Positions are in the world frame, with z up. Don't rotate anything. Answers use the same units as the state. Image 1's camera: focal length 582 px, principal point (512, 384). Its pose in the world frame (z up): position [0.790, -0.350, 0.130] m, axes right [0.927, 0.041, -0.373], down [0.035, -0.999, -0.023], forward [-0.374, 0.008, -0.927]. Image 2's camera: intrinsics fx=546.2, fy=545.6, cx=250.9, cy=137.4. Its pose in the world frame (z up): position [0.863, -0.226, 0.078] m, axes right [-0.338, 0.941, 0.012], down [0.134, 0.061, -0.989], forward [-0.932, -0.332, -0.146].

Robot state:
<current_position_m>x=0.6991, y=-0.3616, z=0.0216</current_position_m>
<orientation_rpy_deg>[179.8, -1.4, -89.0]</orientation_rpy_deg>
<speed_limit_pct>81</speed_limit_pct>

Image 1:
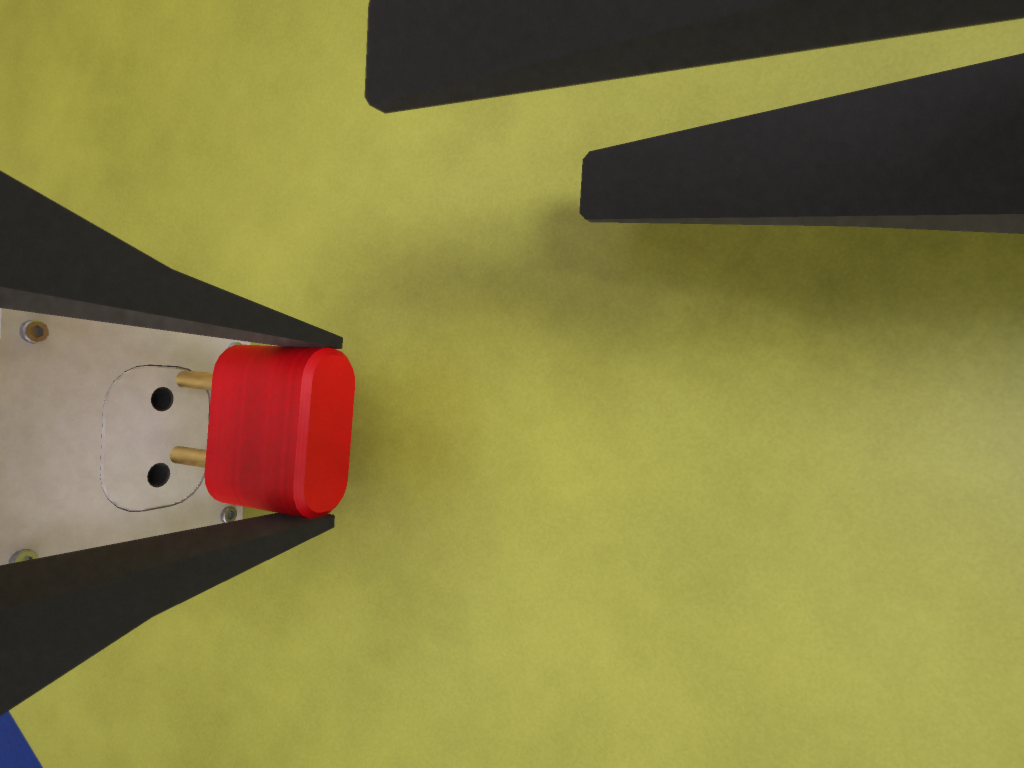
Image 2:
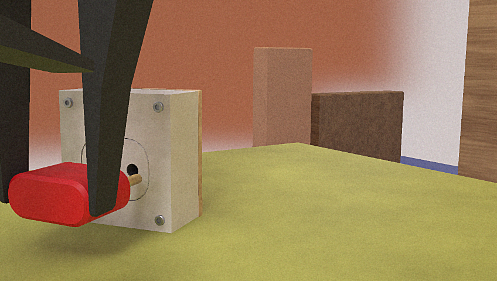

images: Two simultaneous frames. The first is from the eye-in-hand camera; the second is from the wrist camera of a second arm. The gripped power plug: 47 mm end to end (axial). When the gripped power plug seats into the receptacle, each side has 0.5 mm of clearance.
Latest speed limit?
81%
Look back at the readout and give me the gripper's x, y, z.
x=0.6991, y=-0.3616, z=0.0216
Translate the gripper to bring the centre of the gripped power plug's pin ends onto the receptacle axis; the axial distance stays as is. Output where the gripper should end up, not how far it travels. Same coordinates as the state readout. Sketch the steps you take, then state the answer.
Now at x=0.6991, y=-0.3616, z=0.0216
Move by x=0.0000, y=-0.0052, z=0.0022
x: 0.6991 + 0.0000 = 0.6991
y: -0.3616 - 0.0052 = -0.3668
z: 0.0216 + 0.0022 = 0.0238
So: x=0.6991, y=-0.3668, z=0.0238
